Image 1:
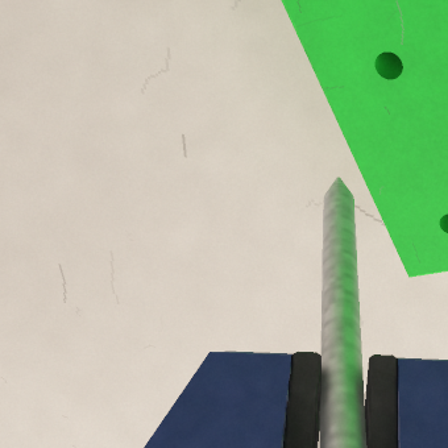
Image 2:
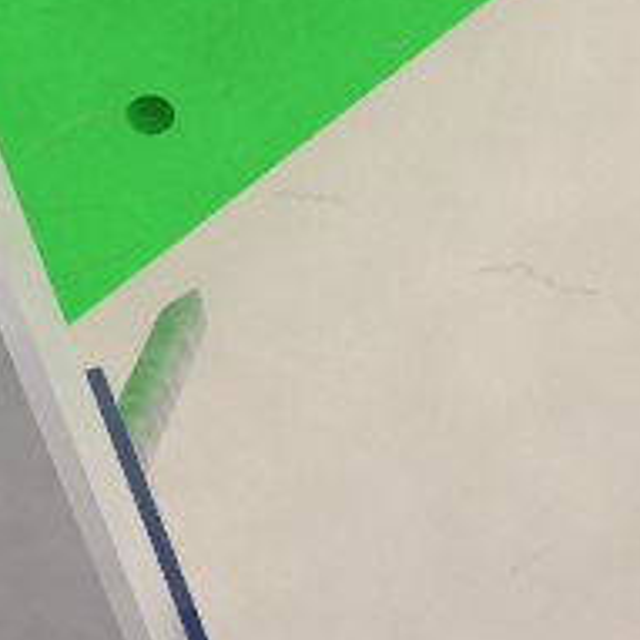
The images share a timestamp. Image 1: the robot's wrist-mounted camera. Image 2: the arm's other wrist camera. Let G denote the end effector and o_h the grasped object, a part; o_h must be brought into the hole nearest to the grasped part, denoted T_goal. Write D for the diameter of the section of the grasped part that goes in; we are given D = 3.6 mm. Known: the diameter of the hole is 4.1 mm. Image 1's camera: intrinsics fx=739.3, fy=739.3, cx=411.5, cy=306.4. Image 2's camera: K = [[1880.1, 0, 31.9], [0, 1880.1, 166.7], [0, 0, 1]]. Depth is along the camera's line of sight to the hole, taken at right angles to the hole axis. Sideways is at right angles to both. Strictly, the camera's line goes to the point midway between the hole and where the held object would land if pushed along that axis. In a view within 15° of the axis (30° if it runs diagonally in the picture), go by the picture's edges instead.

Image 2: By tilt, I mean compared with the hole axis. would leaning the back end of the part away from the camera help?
yes
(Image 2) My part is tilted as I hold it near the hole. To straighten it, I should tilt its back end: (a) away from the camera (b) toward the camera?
a
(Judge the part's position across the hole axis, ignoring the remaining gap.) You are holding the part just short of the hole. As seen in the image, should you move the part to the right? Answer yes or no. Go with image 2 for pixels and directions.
No
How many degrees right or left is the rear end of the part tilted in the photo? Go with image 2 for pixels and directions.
11.6° left.
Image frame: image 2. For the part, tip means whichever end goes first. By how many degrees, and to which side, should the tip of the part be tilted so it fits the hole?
11.6° to the left
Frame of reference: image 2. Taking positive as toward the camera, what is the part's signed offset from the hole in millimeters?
+1.3 mm
